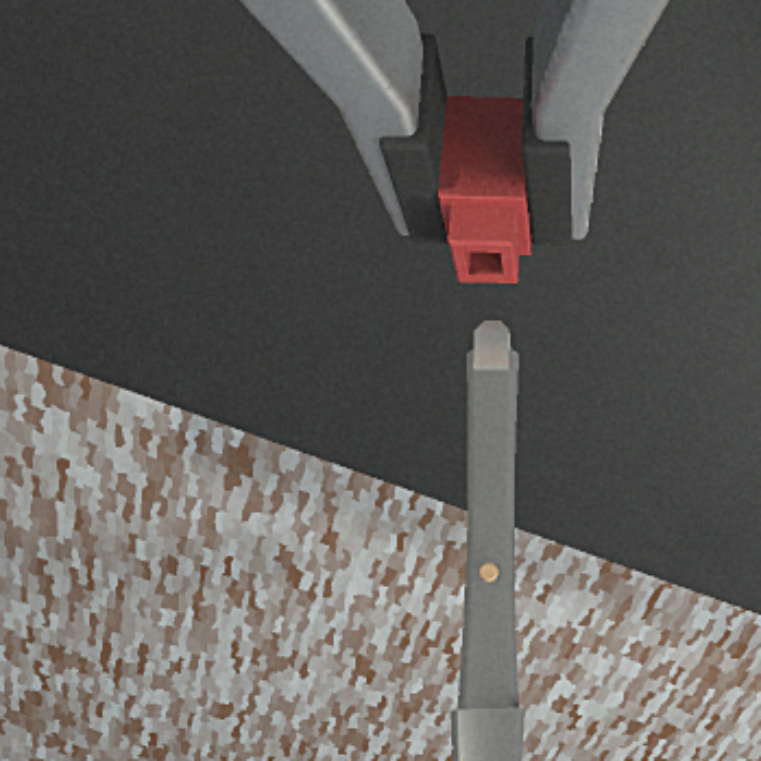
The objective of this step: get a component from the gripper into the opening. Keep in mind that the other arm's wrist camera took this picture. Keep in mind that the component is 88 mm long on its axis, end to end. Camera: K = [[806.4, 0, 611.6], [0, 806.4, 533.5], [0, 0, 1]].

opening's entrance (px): (484, 264)
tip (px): (493, 324)
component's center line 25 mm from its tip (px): (491, 495)
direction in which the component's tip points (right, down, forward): [-0.04, -0.94, 0.35]
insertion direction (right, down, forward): [0.00, -0.94, 0.35]
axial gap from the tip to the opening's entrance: 8.2 mm
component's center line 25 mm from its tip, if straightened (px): (483, 496)
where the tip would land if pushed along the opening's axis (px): (496, 274)
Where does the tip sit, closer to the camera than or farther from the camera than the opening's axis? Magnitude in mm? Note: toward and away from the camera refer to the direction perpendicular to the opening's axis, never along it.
1.7 mm farther
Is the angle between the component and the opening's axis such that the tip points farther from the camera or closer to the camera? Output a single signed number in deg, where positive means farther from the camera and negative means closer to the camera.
0.7
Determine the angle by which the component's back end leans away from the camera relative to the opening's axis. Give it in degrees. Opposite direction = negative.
-0.7
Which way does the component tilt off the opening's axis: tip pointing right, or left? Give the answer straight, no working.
left
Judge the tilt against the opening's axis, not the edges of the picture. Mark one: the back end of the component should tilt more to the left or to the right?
left
